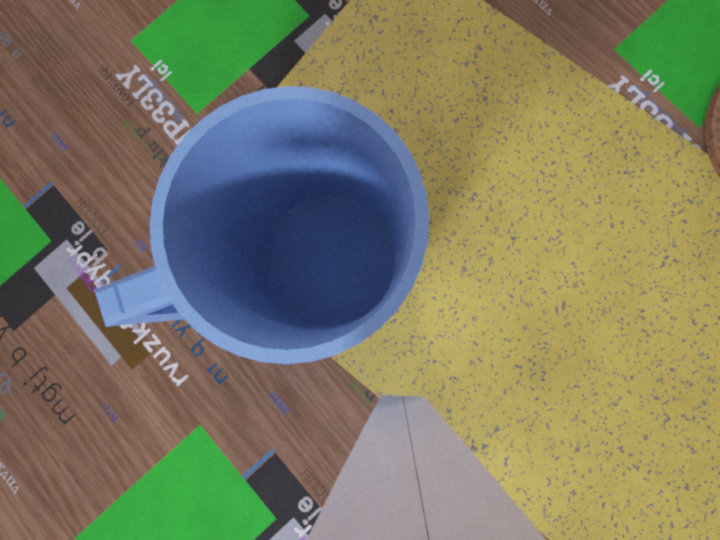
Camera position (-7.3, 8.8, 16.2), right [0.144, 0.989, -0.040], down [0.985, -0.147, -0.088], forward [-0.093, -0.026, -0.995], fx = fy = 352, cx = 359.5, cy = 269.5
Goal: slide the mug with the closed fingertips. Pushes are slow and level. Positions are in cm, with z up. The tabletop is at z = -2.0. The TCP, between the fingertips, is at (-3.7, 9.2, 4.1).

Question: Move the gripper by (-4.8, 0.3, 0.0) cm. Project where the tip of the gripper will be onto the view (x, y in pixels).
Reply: (389, 263)

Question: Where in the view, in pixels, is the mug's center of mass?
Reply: (304, 254)

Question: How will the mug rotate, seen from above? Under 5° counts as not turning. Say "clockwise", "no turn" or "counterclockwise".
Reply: counterclockwise

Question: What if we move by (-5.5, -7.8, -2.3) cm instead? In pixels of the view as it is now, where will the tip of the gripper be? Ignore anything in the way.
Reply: (190, 280)

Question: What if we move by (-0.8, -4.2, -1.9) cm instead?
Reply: (286, 386)

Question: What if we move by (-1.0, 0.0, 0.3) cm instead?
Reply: (397, 377)

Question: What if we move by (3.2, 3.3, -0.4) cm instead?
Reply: (514, 488)
